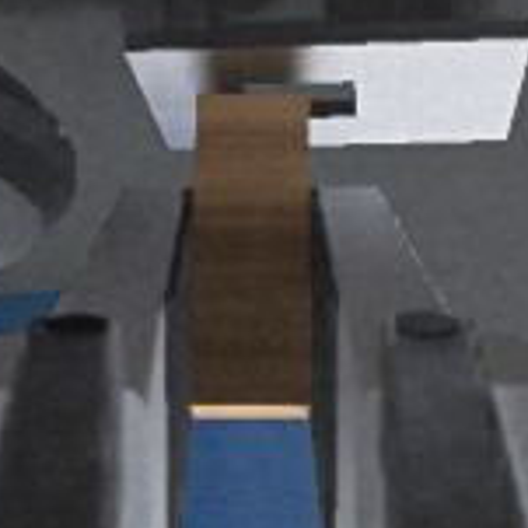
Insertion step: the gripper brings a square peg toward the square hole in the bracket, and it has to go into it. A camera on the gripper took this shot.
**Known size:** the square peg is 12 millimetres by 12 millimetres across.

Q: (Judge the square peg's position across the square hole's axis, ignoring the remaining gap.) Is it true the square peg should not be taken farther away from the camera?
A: No

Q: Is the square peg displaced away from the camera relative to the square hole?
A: No

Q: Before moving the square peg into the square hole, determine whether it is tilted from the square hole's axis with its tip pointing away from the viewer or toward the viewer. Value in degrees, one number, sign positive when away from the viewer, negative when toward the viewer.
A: -1

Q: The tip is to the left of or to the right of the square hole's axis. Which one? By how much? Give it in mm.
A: 5.4 mm left

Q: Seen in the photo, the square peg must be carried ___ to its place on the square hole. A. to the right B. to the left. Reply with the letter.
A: A
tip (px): [252, 110]
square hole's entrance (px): [301, 101]
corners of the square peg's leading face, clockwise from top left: [195, 93], [309, 94], [305, 126], [199, 126]
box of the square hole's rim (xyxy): [241, 80, 357, 120]
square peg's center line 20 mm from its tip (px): [251, 291]
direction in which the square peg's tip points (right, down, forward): [0.00, -0.95, 0.30]
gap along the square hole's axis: 1.9 mm
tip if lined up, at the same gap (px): [301, 117]
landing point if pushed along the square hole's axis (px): [252, 94]
